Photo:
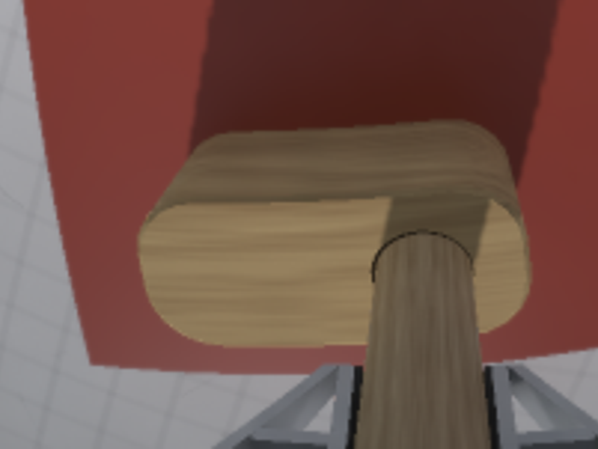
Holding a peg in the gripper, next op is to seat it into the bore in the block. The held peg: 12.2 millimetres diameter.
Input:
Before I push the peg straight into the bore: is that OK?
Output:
Yes. It's lined up and straight, so push it straight in.
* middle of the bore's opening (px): (422, 272)
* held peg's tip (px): (423, 273)
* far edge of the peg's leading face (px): (423, 310)
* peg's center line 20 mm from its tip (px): (423, 351)
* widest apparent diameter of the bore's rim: 103 px
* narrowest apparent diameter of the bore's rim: 82 px
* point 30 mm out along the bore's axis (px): (422, 400)
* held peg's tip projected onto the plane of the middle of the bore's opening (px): (423, 272)
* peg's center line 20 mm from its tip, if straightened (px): (424, 351)
